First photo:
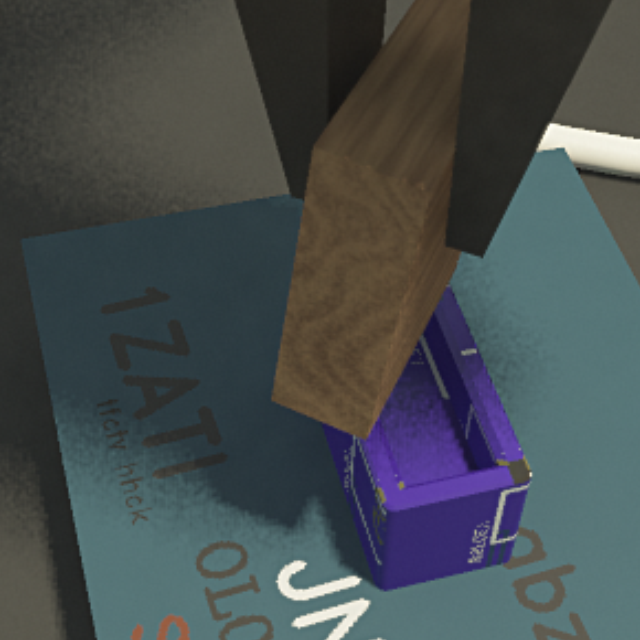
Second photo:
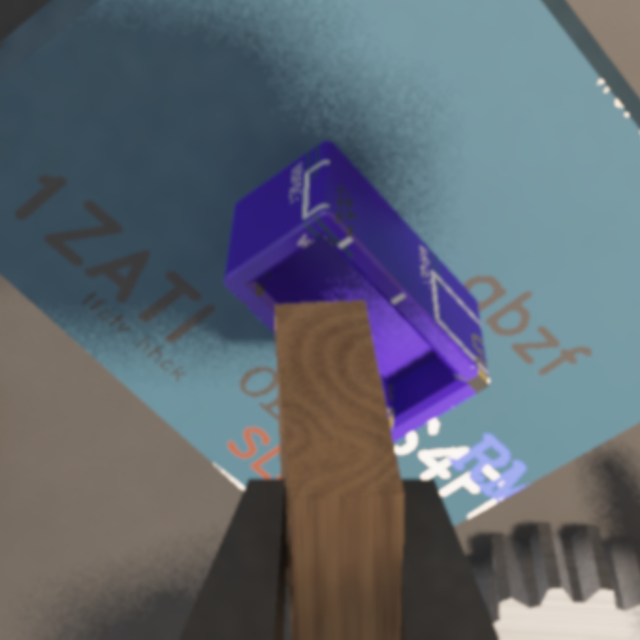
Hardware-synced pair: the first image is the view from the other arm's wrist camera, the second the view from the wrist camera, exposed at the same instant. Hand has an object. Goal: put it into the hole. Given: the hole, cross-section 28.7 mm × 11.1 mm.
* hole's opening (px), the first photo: x=414, y=373
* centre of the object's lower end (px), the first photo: x=368, y=331
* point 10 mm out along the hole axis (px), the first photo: x=420, y=317
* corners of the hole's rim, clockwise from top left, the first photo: x=335, y=292, x=422, y=276, x=499, y=461, x=405, y=482
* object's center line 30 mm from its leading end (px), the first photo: x=419, y=119
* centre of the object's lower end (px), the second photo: x=321, y=400
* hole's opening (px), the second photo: x=360, y=335
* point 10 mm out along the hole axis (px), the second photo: x=360, y=385
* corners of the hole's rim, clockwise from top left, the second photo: x=254, y=285, x=323, y=238, x=460, y=382, x=393, y=423
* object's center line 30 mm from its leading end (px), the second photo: x=343, y=575
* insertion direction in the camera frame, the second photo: [0.00, -0.51, 0.86]
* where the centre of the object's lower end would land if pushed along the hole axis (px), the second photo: x=322, y=355
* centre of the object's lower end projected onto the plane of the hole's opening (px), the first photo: x=365, y=380
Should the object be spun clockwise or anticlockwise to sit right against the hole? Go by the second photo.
anticlockwise
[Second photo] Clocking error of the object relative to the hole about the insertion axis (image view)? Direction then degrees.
CW 38.4 deg
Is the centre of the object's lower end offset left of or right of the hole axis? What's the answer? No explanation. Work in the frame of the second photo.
left
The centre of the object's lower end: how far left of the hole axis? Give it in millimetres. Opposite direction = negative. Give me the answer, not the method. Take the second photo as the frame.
+5
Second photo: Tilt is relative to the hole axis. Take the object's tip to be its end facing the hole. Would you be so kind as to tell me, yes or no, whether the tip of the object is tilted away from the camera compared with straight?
Yes
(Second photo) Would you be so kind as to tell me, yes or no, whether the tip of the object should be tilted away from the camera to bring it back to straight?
No
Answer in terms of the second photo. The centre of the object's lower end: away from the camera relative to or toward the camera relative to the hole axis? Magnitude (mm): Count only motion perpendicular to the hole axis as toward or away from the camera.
away, 3 mm
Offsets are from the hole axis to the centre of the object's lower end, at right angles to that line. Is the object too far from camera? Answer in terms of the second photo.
Yes
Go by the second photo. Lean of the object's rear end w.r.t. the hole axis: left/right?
right
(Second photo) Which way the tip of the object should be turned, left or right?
It should be turned to the right.
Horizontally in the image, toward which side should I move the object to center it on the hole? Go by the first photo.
The right.
